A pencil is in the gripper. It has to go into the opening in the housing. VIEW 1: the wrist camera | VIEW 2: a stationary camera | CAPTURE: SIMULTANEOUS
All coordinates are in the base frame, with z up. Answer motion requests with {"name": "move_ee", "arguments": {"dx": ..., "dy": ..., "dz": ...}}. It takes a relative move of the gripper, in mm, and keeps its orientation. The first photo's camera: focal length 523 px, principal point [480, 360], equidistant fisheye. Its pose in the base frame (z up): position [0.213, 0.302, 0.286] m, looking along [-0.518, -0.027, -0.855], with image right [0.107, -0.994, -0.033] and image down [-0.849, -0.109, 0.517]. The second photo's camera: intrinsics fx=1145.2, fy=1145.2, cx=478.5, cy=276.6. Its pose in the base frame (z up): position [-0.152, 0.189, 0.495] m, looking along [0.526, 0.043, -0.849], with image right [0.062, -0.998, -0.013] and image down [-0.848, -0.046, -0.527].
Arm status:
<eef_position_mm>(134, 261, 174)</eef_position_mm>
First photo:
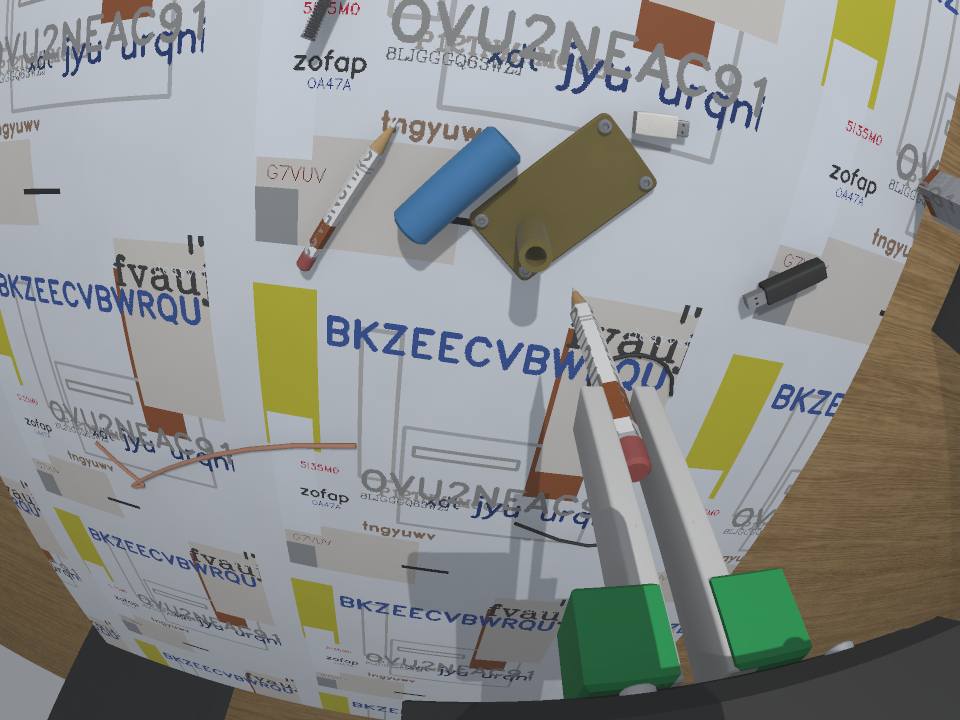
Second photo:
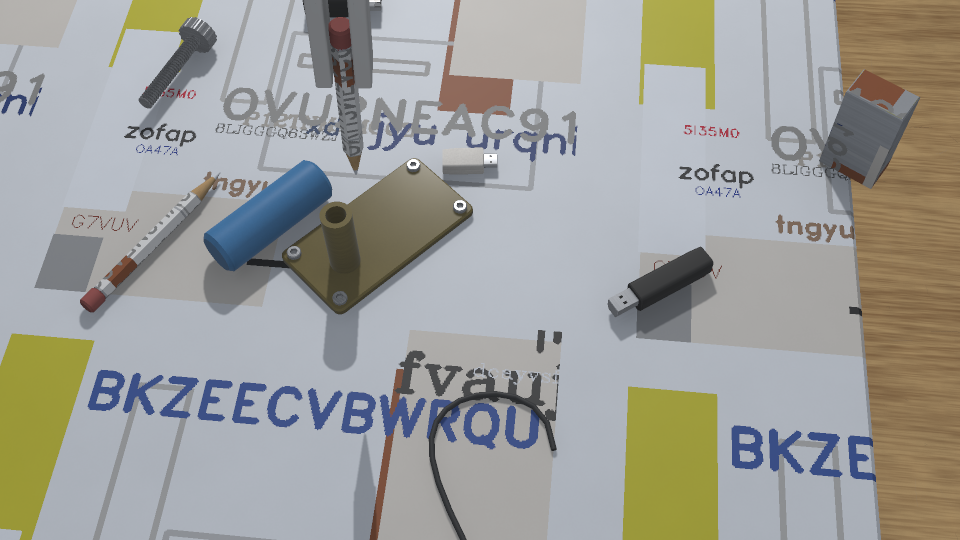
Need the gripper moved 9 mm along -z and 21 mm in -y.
{"name": "move_ee", "arguments": {"dx": 0, "dy": -21, "dz": -9}}
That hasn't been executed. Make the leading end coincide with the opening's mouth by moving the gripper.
{"name": "move_ee", "arguments": {"dx": 0, "dy": 12, "dz": -31}}
